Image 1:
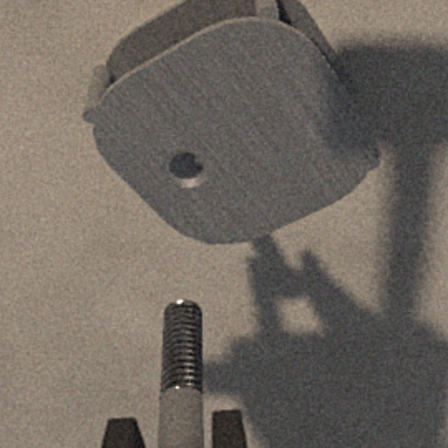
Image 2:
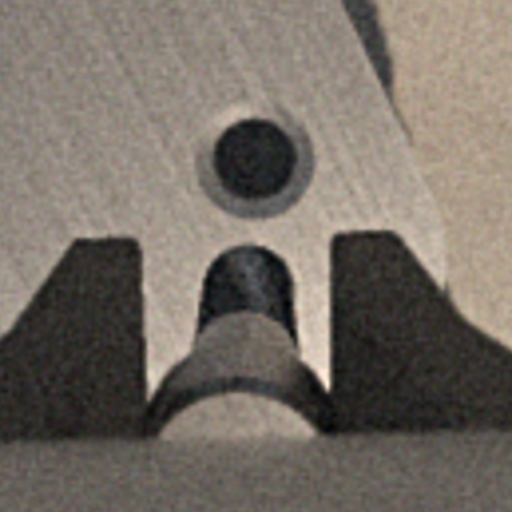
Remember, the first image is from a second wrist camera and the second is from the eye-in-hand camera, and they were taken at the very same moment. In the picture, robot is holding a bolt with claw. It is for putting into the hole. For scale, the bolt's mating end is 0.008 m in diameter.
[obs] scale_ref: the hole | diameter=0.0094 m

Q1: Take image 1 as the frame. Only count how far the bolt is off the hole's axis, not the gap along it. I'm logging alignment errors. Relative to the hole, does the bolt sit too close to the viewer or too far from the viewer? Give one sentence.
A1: It sits too close to the viewer.
